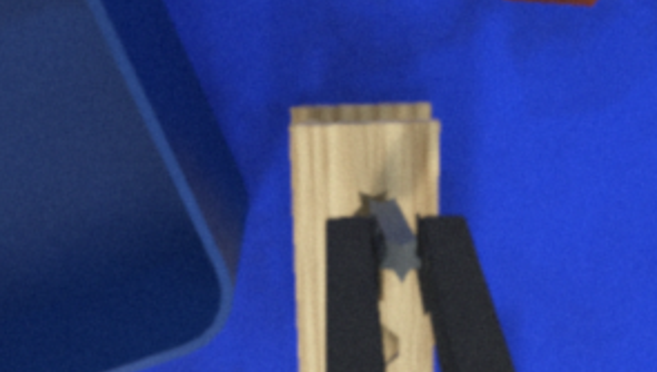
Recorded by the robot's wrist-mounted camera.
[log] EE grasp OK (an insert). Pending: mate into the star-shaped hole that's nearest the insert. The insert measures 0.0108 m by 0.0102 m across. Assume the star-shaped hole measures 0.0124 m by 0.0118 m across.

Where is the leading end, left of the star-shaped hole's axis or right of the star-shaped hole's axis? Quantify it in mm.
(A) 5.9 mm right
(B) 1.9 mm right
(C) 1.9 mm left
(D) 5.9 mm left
B
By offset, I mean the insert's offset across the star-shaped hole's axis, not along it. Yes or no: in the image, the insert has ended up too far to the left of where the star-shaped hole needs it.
No
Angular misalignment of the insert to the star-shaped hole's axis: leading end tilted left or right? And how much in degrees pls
Left, 4°
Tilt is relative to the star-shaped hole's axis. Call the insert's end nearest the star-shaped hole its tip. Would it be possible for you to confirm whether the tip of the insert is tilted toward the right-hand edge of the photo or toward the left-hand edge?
It is tilted toward the left-hand edge.
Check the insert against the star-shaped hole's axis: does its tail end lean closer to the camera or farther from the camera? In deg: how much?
Closer, 7°
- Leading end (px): [382, 214]
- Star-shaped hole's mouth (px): [373, 209]
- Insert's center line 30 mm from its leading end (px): [398, 253]
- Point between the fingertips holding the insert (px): [394, 240]
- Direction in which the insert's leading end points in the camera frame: [-0.03, -0.23, 0.97]
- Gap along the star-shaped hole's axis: 3.2 mm
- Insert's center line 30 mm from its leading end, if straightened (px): [393, 268]
